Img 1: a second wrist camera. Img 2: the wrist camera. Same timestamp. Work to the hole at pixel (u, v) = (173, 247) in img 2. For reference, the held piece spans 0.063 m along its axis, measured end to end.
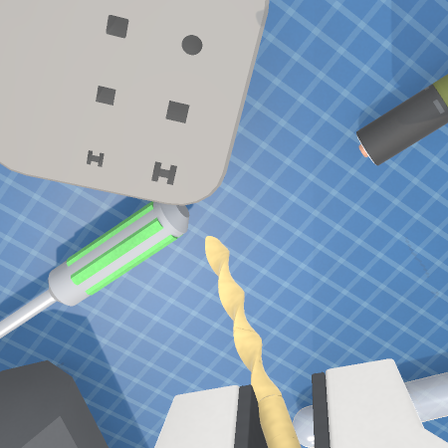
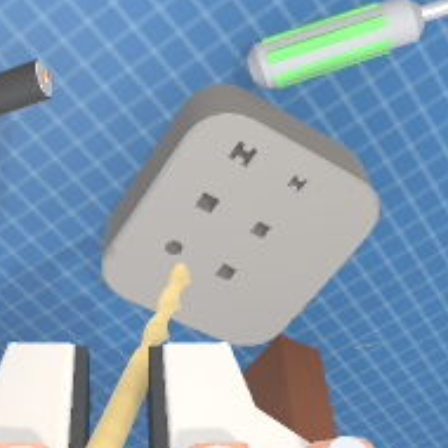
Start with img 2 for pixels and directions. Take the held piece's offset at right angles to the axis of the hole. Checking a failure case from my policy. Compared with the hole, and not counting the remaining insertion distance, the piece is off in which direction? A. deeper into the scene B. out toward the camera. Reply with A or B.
B
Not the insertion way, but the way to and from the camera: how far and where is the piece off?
25.0 mm too close to the camera
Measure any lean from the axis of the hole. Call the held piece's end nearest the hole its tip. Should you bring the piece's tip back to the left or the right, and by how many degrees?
The left, 11°
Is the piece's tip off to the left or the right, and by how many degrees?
The right, 11°
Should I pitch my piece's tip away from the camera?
No.
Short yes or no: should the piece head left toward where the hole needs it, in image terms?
Yes
